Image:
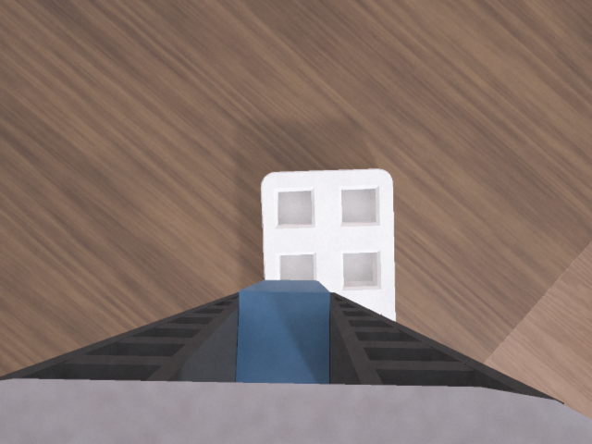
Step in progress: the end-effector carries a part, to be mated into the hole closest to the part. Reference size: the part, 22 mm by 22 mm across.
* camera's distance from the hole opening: 21.3 cm
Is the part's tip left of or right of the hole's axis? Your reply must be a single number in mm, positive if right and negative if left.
-0.8
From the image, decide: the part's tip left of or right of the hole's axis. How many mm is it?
left, 0.8 mm
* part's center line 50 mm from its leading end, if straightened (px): (283, 373)
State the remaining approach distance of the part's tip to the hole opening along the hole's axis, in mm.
Can't tell exactly when looking along the axis: roughly 75 to 97 mm. A side view would settle it.
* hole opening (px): (296, 272)
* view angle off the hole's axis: 13°
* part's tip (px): (290, 307)
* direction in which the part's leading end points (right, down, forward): [-0.01, 0.15, 0.99]
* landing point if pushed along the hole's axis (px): (295, 267)
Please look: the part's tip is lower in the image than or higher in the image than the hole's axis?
higher
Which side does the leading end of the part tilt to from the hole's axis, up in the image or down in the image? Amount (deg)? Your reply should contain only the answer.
down, 11°
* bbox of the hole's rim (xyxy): [278, 254, 314, 289]
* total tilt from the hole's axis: 11°
